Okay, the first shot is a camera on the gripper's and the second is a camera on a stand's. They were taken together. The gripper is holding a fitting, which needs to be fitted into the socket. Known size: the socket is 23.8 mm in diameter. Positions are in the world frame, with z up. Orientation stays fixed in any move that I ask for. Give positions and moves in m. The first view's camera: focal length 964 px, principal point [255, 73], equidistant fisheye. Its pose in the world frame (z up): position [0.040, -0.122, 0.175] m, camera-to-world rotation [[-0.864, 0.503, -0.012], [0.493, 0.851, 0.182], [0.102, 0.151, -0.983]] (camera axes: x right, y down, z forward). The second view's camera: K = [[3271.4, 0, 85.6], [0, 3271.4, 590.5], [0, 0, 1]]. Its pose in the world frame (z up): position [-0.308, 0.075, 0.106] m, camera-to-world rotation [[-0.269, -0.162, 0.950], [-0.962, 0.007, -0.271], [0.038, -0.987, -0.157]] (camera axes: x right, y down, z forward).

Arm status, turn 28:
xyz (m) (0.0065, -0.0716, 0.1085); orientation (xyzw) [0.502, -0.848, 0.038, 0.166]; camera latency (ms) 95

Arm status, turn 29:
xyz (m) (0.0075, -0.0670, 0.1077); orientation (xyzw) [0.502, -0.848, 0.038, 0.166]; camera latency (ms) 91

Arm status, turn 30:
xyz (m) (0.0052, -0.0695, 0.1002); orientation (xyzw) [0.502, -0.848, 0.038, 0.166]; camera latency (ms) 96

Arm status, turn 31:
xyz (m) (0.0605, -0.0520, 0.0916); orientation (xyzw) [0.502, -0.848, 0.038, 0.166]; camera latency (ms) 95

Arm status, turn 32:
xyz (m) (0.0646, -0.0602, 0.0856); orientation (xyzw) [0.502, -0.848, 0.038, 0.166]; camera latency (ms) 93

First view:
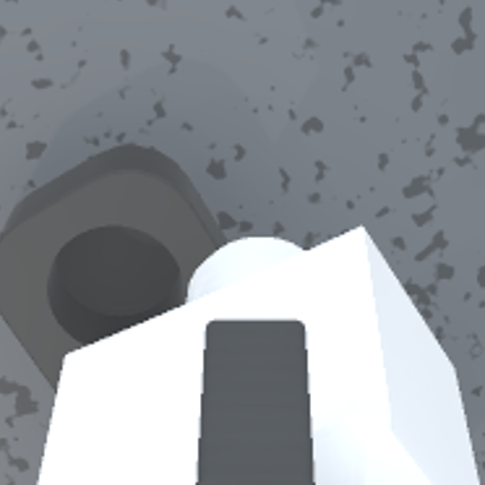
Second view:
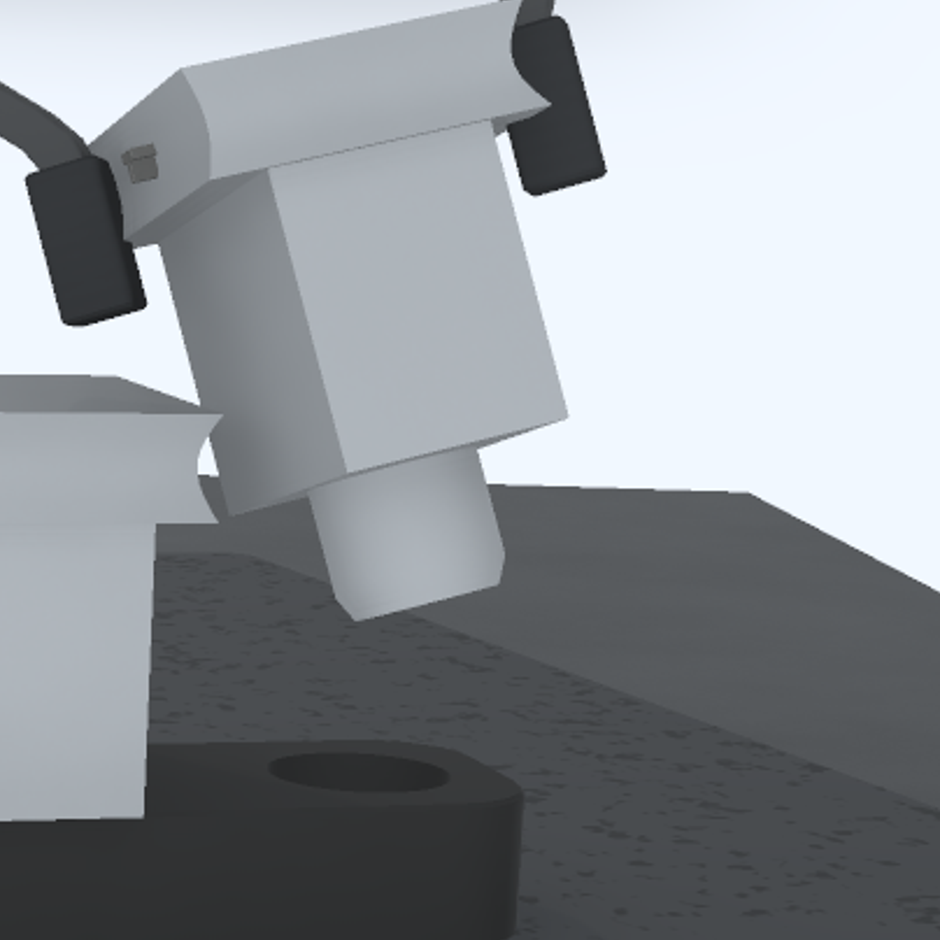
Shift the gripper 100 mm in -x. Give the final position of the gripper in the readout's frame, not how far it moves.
(-0.0354, -0.0602, 0.0856)
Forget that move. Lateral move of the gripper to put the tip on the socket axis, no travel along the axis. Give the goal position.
(0.0893, -0.0620, 0.0856)
